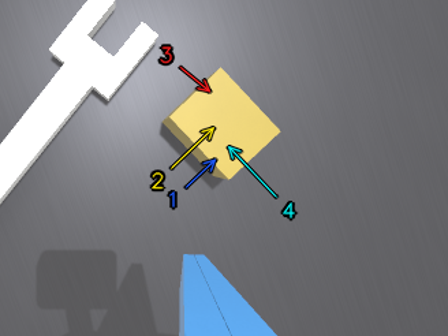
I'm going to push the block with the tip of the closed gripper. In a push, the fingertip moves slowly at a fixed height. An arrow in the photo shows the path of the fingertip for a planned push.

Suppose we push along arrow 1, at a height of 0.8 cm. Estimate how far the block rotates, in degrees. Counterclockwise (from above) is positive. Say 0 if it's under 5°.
16
